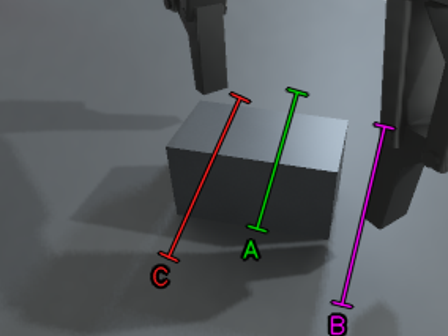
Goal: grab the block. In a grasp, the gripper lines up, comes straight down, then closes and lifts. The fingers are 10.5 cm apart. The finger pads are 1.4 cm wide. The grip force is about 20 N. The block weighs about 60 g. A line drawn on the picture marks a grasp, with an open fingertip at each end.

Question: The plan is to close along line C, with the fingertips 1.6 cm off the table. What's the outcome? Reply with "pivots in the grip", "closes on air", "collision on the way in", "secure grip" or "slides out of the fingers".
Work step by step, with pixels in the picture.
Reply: Open fingertips: (168, 256) and (240, 97)
Way in: clear.
The fingers overlap it by 1.6 cm from their tips.
Width at the pads: 3.5 cm
Once gripped, the pads press on it about 5° from head-on.
Weight: about 60 g
Center of mass: (262, 167), 2.1 cm horizontally from the middle of where it's gripped
The pads can hold that.
Answer: secure grip
